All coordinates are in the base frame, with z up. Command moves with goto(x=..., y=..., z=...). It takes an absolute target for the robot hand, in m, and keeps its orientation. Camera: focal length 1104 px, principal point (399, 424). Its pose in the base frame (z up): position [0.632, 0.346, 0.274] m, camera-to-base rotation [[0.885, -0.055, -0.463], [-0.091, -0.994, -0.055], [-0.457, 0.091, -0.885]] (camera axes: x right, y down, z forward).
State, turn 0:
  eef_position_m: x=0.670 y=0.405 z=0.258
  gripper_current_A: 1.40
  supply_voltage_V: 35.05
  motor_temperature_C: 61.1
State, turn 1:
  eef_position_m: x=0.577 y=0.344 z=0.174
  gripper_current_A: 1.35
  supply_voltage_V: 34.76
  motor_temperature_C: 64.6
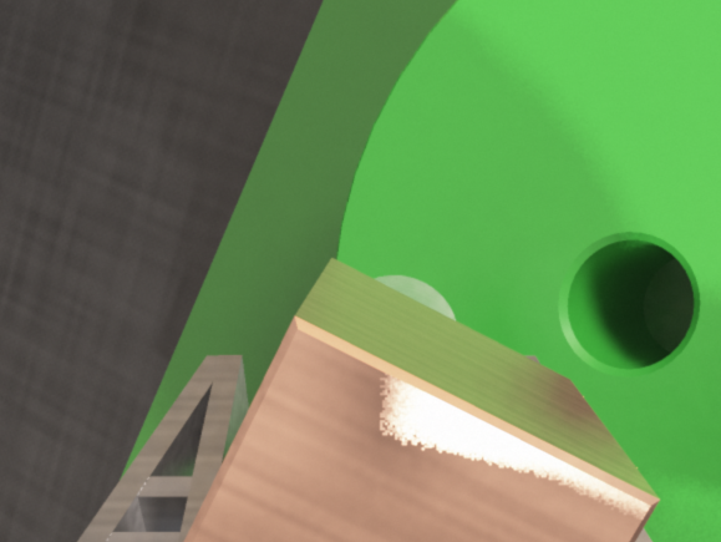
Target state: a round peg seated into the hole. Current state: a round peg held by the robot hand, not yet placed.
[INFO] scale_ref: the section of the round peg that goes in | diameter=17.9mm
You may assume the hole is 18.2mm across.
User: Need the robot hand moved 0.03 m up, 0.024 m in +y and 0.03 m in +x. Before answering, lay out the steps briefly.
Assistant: Now at x=0.577 y=0.344 z=0.174
Move by x=0.030 y=0.024 z=0.030
x: 0.577 + 0.030 = 0.607
y: 0.344 + 0.024 = 0.368
z: 0.174 + 0.030 = 0.204
So: goto(x=0.607, y=0.368, z=0.204)
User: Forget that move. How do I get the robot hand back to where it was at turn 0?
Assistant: goto(x=0.670, y=0.405, z=0.258)
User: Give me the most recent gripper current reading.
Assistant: 1.35 A
